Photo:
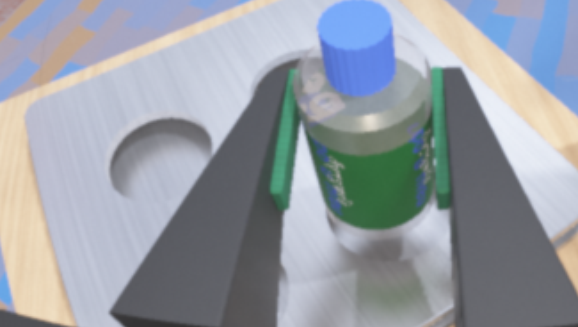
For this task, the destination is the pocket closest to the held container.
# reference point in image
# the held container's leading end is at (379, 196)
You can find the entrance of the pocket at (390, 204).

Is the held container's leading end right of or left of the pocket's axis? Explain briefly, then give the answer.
Lower end at (379, 196), pocket at (390, 204)
Gap along the axis ≈ 8.9 mm
Pushed straight in, it lands at (382, 214)
Its miss has a component of 9.8 px left
Scale that way ≈ 4.01 px/mm
Offset = 9.8 / 4.01 = 2.4 mm
So: Left

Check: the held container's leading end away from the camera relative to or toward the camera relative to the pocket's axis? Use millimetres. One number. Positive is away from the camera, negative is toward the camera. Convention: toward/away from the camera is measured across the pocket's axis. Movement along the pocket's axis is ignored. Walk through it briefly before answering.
Lower end at (379, 196), pocket at (390, 204)
Gap along the axis ≈ 8.9 mm
Pushed straight in, it lands at (382, 214)
Its miss has a component of 8.8 px toward the camera
Scale that way ≈ 3.36 px/mm
Offset = 8.8 / 3.36 = 2.6 mm
So: -2.6
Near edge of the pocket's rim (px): (399, 260)
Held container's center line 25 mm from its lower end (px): (370, 135)
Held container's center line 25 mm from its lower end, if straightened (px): (370, 135)
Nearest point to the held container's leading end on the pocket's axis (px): (388, 185)
